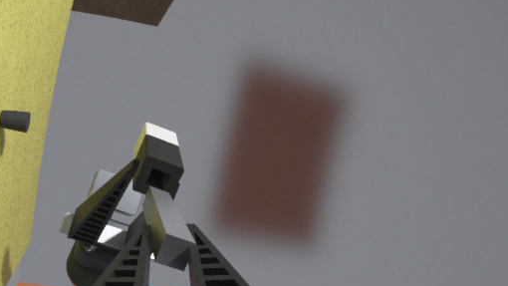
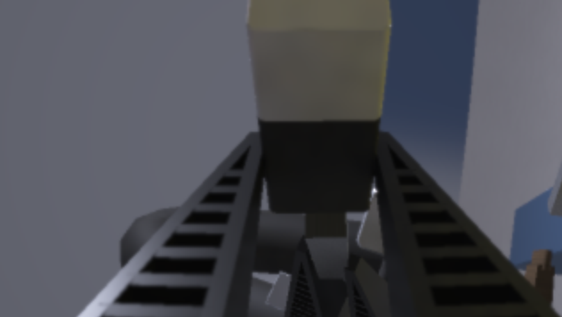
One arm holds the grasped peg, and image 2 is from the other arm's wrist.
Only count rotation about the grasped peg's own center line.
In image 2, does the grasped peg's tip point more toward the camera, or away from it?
Toward
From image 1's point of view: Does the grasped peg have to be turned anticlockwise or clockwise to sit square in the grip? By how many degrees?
Anticlockwise, 23 deg
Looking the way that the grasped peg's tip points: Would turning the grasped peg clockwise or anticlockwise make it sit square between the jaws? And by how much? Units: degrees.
Anticlockwise, 23 deg
